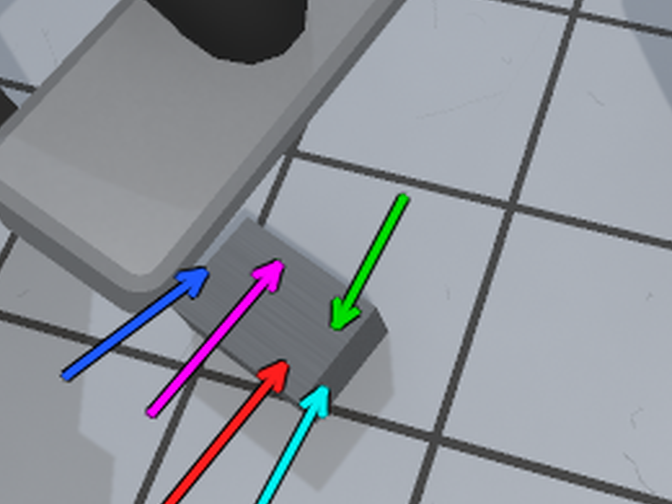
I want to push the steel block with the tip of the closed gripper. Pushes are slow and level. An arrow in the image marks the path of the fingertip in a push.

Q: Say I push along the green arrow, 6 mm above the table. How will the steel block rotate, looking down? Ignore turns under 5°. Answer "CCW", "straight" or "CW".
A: CW
